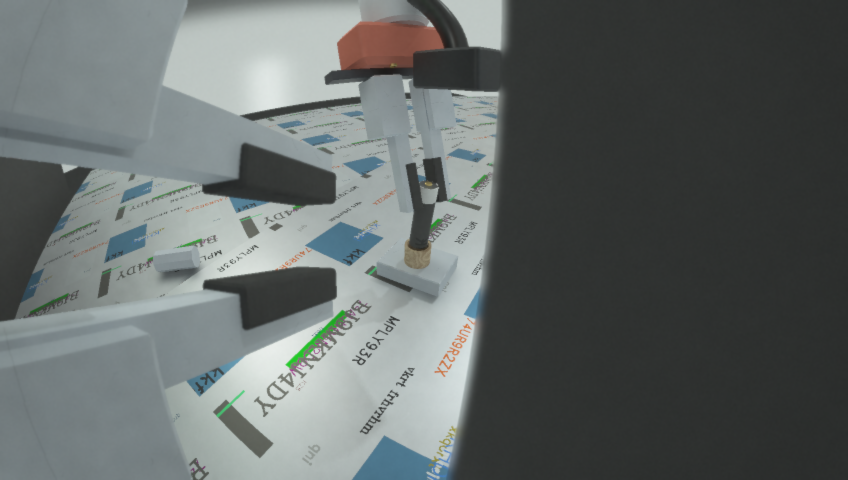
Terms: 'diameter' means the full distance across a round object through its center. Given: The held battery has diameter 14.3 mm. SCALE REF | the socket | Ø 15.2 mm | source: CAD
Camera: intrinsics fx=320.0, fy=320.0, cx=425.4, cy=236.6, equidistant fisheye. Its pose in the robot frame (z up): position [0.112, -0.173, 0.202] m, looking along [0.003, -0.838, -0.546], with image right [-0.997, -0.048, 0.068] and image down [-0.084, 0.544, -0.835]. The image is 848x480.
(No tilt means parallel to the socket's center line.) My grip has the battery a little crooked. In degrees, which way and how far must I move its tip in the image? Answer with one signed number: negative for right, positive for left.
-5°
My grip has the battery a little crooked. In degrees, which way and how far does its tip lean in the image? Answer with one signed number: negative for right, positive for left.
5°
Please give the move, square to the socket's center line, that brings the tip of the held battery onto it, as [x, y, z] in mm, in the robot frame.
[0.0, 0.1, 0.0]
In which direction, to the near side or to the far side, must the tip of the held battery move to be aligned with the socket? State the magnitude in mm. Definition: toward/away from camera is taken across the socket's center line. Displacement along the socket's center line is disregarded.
0 mm
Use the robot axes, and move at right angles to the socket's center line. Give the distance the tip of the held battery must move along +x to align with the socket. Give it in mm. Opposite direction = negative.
0
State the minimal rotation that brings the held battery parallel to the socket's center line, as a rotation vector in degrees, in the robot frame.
[1, 5, 0]
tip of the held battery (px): (418, 243)
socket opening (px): (418, 244)
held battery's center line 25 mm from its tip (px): (423, 215)
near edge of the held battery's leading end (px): (417, 249)
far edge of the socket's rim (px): (418, 238)
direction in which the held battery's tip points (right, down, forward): [-0.15, 0.81, 0.56]
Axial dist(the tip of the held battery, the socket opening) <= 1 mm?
yes
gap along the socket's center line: 1 mm
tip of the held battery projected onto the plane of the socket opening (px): (418, 244)
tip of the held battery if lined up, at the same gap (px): (418, 243)
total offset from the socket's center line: 0 mm
